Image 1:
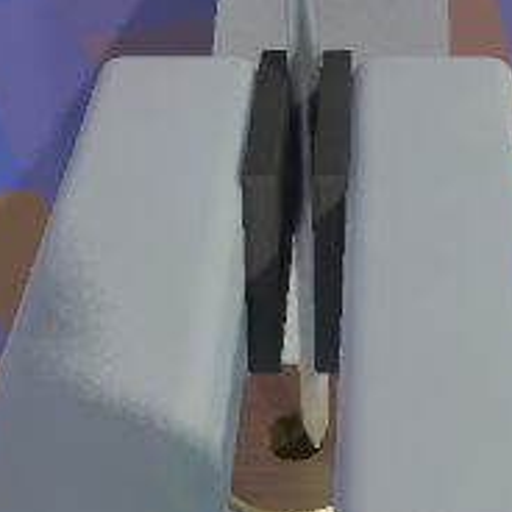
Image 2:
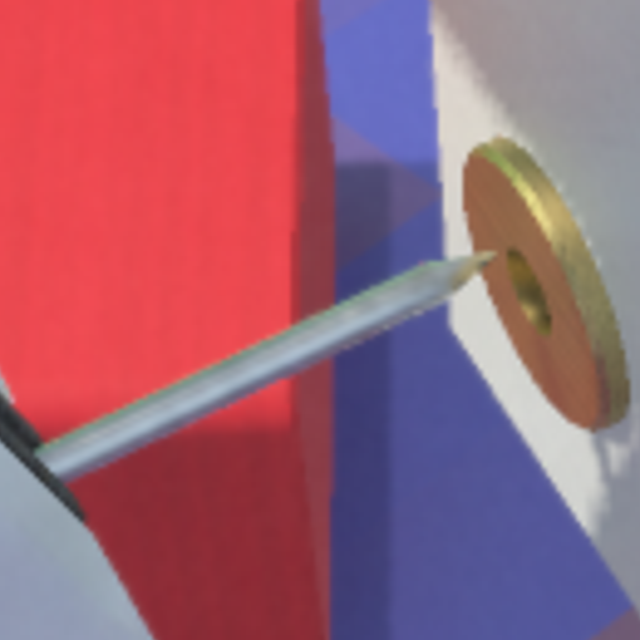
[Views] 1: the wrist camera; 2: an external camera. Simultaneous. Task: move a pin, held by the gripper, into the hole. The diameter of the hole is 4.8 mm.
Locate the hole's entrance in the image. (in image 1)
(295, 436)

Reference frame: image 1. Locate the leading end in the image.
(316, 447)

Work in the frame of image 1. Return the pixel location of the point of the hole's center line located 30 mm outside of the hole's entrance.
(280, 185)

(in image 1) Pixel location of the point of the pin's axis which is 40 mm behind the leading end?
(303, 59)

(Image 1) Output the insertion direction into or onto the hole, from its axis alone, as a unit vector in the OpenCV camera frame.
[0.00, 0.73, 0.69]

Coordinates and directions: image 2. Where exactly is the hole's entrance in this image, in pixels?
(529, 292)

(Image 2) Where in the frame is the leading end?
(494, 253)

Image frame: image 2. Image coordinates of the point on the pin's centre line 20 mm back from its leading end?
(124, 431)

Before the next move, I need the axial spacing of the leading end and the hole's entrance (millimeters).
1 mm

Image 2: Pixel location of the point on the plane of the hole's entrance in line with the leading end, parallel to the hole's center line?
(511, 246)

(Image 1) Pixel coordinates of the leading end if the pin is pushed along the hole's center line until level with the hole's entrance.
(316, 453)

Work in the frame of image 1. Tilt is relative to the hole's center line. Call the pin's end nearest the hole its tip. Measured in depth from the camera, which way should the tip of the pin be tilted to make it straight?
Away from the camera

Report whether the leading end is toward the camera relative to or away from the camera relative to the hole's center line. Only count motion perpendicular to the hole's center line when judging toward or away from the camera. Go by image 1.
toward

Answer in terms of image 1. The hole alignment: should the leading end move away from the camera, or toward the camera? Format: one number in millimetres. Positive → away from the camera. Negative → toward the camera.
2

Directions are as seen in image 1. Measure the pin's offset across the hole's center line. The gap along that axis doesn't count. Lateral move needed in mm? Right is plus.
-2 mm

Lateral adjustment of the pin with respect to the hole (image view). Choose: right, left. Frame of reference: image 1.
Left

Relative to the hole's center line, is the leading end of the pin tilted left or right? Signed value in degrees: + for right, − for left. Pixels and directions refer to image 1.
0

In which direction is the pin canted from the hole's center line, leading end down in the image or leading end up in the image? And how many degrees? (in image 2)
up, 3°
